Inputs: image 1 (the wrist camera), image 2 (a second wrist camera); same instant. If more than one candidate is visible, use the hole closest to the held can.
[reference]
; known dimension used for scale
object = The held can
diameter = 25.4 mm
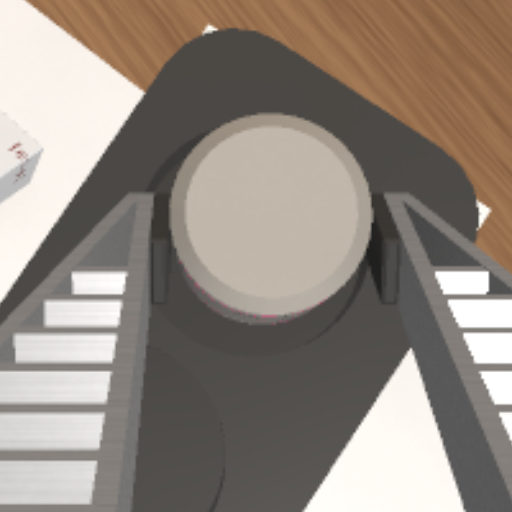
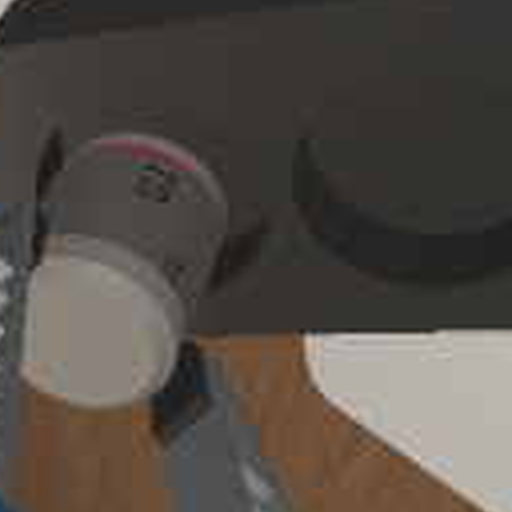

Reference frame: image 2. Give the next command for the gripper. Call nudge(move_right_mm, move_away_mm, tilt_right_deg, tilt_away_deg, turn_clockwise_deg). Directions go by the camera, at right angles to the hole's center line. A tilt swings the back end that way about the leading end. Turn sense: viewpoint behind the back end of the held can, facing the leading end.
nudge(1.0, 0.5, 0, 0, 0)
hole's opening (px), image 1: (253, 238)
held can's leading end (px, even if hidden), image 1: (260, 238)
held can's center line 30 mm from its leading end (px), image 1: (270, 214)
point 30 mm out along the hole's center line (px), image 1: (261, 214)
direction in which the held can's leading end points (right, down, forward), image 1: [0.00, 0.11, 0.99]
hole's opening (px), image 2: (148, 204)
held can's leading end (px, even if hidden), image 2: (142, 199)
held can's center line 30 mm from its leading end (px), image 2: (82, 329)
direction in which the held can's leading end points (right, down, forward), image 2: [0.35, -0.62, 0.70]
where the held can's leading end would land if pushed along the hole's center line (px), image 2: (143, 198)
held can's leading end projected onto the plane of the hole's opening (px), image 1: (260, 238)

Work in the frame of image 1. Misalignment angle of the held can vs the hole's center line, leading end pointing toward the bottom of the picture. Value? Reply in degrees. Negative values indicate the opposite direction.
0
